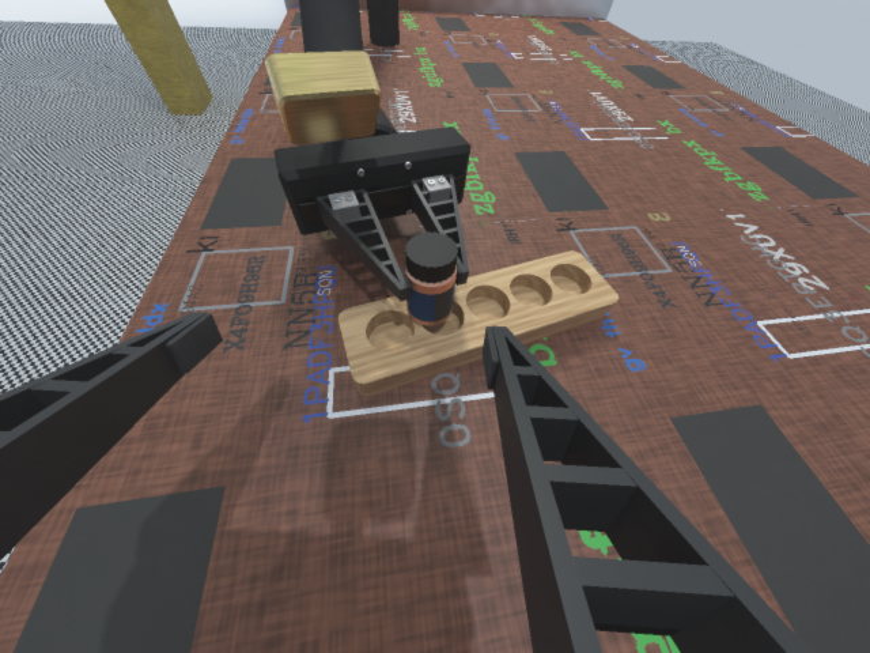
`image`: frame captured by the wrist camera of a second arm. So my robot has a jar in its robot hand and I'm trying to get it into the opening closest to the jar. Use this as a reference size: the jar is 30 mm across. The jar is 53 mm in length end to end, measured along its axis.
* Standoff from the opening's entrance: 0.1 cm
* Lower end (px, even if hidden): (429, 309)
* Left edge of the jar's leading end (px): (410, 307)

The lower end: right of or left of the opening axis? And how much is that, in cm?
Left, 0.9 cm

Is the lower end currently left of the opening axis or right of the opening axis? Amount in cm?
Left, 0.9 cm

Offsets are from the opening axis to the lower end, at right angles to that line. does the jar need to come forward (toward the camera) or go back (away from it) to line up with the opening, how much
forward, 3 mm

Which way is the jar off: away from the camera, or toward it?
away
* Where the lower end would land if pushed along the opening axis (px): (429, 309)
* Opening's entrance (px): (441, 315)
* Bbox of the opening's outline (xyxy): [418, 297, 464, 335]
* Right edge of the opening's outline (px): (464, 317)

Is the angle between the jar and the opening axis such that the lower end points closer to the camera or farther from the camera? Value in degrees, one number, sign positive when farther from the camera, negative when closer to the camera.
-2
